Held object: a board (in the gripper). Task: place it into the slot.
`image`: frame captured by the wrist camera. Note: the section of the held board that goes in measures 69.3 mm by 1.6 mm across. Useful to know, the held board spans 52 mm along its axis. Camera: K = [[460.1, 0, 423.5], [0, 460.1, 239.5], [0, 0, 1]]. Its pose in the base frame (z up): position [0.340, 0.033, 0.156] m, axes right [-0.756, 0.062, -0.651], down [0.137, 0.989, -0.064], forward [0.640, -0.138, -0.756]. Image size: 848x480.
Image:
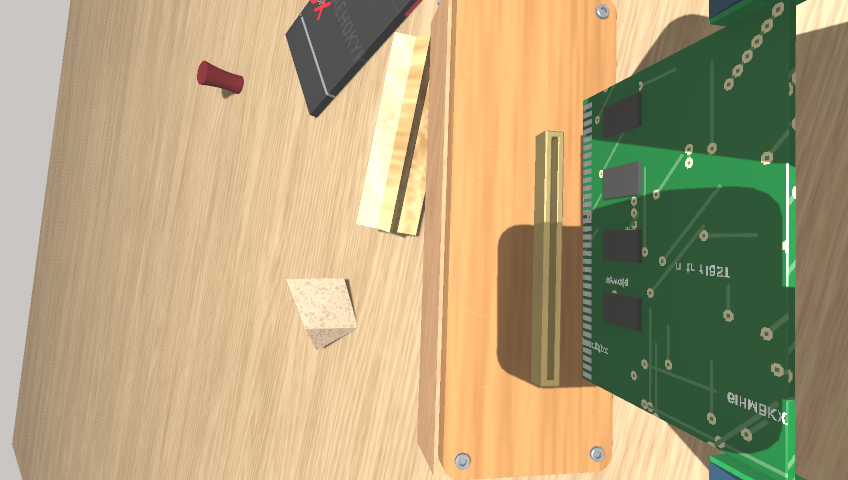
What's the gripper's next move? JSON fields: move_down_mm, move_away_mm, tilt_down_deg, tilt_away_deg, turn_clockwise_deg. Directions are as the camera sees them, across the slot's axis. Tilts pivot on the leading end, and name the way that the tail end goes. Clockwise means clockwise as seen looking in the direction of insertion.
{"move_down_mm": 4.1, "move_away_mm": -0.2, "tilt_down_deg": -3, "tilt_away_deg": -1, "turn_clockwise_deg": 3}
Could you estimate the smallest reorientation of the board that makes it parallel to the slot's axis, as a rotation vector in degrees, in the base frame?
[2, 1, 2]
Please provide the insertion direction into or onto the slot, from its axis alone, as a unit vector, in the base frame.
[0.78, -0.10, -0.61]
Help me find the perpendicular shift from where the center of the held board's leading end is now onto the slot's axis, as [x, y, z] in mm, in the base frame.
[0.4, 4.1, -0.1]
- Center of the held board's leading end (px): [585, 239]
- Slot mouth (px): [553, 256]
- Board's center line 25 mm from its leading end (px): [656, 239]
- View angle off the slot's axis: 27.2°
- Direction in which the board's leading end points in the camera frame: [-0.23, 0.00, 0.97]
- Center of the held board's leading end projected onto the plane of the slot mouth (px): [552, 242]
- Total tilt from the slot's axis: 3.3°
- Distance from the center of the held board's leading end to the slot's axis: 4.1 mm
